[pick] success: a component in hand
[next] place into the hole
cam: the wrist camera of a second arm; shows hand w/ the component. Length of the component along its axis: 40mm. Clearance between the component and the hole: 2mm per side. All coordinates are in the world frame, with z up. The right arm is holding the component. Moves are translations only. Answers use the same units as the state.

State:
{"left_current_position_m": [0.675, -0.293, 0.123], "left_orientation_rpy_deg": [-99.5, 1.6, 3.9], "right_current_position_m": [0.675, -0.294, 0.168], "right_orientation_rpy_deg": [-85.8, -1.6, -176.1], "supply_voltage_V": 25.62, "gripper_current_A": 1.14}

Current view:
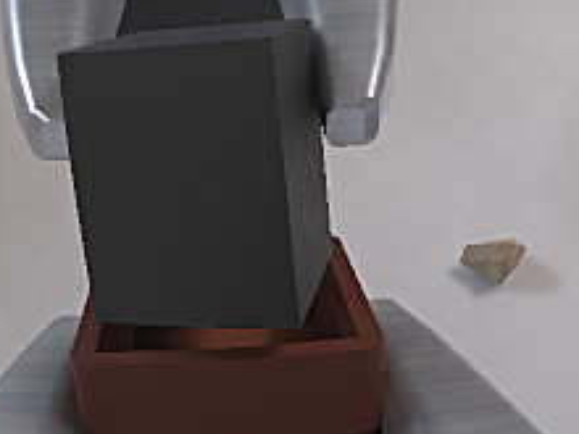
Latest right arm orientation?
[-85.8, -1.6, -176.1]
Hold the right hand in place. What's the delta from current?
[0.000, 0.000, 0.000]
